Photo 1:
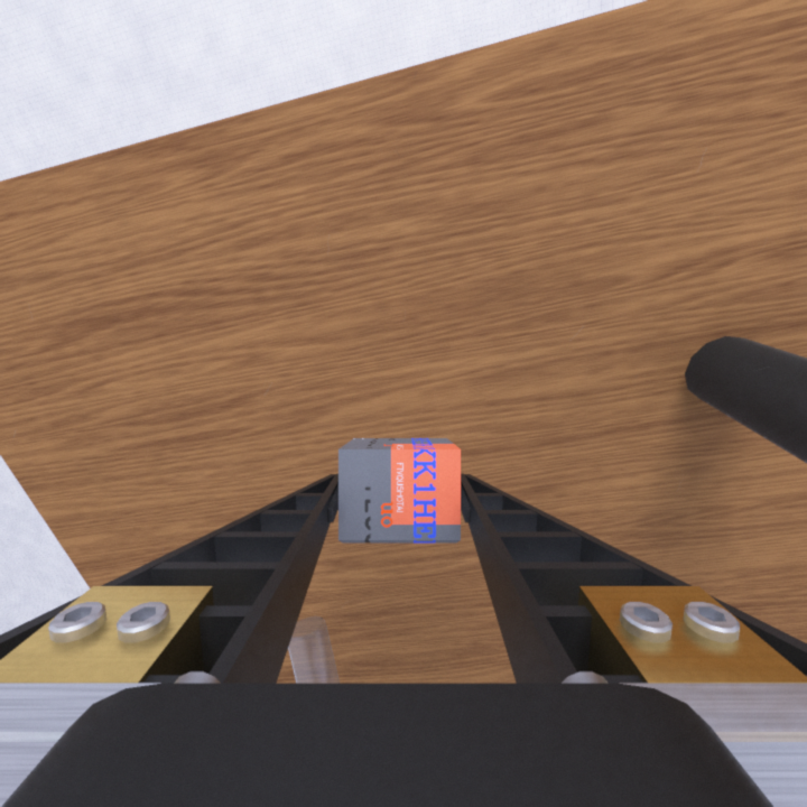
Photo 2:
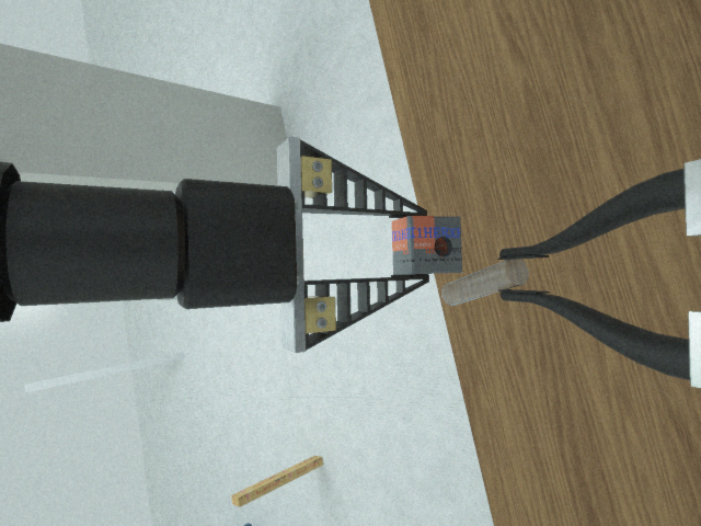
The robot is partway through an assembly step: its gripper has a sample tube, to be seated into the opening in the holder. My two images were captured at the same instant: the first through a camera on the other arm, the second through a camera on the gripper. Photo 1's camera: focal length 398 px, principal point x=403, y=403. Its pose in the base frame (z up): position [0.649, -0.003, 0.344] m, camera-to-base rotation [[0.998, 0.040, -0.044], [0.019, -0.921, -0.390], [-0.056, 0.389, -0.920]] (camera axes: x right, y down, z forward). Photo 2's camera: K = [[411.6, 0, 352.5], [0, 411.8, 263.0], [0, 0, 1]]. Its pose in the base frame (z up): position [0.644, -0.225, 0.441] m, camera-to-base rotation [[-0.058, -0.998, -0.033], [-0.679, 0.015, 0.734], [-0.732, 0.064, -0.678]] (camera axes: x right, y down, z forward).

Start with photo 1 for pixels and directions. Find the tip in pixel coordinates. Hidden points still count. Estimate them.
x=305, y=626

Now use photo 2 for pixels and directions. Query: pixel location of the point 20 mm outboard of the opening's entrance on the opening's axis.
x=464, y=244

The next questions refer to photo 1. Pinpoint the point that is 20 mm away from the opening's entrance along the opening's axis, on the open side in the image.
x=396, y=585

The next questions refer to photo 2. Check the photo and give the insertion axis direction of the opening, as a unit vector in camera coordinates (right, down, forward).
[-0.34, 0.03, 0.94]

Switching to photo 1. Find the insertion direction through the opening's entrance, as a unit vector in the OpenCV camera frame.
[0.00, -1.00, 0.00]

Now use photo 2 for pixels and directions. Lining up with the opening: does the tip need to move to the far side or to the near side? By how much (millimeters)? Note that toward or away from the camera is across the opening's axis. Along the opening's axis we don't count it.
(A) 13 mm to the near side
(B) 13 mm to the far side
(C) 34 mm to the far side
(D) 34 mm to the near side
B

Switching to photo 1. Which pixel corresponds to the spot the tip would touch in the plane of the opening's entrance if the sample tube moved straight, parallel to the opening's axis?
x=305, y=536

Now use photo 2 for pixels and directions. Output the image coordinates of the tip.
x=450, y=294

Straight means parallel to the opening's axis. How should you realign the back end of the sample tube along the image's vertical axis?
Tilt it down

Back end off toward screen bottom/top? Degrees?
Toward screen top, 13.2°

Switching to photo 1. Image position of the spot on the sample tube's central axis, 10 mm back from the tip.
x=313, y=660

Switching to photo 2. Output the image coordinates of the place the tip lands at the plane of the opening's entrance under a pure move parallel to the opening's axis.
x=424, y=292

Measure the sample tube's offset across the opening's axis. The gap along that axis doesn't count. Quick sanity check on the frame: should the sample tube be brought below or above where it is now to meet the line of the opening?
Above

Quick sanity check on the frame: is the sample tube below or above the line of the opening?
Below

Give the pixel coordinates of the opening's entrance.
x=443, y=246

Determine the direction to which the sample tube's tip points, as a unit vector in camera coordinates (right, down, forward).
[-0.32, 0.26, 0.91]

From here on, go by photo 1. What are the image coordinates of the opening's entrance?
x=396, y=522

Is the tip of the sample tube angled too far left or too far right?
Too far left
